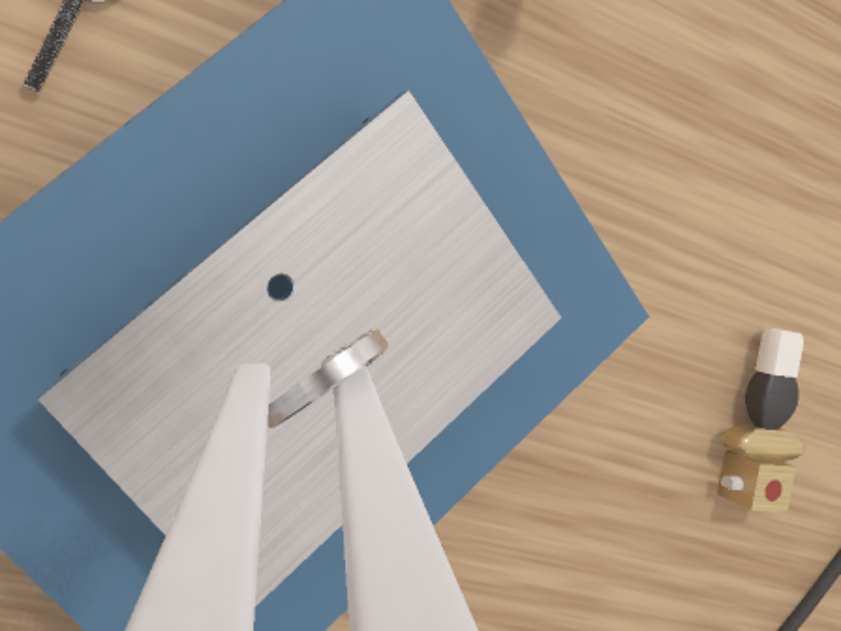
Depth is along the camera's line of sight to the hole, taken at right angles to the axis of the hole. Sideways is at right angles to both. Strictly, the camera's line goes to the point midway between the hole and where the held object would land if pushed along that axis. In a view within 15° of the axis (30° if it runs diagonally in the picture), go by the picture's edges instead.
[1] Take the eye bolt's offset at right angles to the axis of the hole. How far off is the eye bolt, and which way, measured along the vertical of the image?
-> 2.2 mm toward the bottom

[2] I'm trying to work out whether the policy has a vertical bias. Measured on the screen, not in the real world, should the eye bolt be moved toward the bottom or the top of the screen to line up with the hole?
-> Top

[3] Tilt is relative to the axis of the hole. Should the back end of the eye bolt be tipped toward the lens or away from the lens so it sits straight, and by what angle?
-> Away from the lens, 32°

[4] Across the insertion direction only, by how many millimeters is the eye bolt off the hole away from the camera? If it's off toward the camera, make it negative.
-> +3.2 mm
